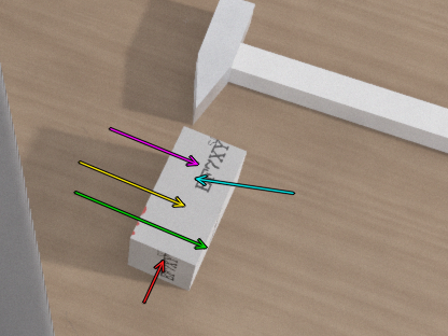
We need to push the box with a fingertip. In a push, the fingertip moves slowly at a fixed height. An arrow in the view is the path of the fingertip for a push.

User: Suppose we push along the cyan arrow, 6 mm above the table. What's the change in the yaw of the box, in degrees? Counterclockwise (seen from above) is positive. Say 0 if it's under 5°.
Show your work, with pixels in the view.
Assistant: The push goes from [293, 193] to [196, 178].
In the view, it goes mostly left.
The center of mass is at [186, 208]. Projected to the push's height, it's at [184, 218].
The push's line passes above the center of mass.
Pushing left, above the center of mass, turns it counterclockwise.
Answer: 38
